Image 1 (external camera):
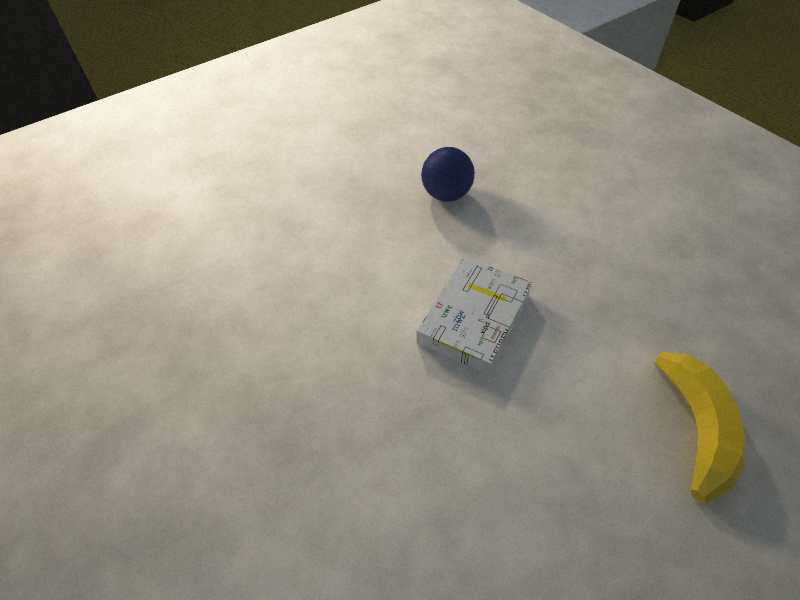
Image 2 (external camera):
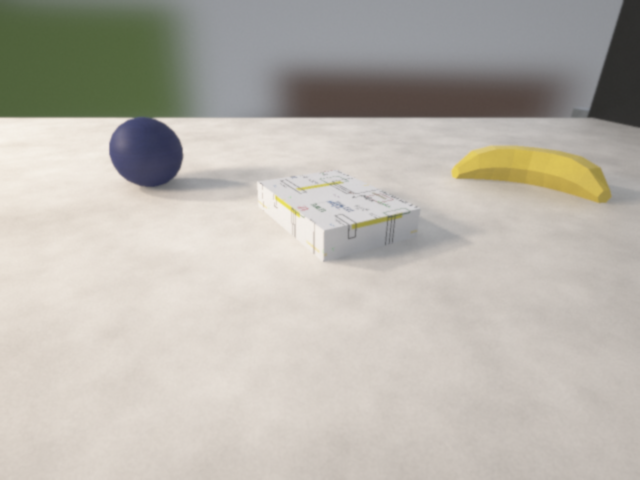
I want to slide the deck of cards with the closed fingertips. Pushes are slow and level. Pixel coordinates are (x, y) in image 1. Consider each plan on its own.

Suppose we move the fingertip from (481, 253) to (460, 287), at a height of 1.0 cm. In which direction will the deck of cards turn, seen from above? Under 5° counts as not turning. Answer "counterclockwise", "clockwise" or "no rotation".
counterclockwise

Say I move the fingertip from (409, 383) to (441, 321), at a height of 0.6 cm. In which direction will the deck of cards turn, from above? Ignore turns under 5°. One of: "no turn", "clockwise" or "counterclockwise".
clockwise

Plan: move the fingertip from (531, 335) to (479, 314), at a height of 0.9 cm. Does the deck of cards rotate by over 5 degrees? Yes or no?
No

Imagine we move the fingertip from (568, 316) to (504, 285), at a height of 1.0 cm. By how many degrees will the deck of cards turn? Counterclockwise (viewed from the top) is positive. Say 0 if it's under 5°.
25

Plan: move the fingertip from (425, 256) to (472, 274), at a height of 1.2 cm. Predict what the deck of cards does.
It slides, and turns clockwise by about 20° (seen from above).

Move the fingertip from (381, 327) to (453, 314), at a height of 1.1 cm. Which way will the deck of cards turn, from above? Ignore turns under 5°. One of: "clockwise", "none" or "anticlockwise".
anticlockwise

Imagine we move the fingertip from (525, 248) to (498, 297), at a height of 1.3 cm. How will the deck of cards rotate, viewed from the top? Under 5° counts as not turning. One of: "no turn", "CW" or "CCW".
CW

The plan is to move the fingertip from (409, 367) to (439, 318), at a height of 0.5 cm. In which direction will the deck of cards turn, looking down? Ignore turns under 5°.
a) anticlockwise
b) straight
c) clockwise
c

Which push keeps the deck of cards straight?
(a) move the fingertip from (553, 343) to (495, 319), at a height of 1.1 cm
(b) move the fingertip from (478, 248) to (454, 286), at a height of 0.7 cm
(a)

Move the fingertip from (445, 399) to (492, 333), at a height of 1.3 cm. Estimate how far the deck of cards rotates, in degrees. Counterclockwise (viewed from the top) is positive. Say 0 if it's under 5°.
26

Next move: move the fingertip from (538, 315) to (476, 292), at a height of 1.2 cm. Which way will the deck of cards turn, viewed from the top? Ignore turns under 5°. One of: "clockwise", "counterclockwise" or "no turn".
counterclockwise
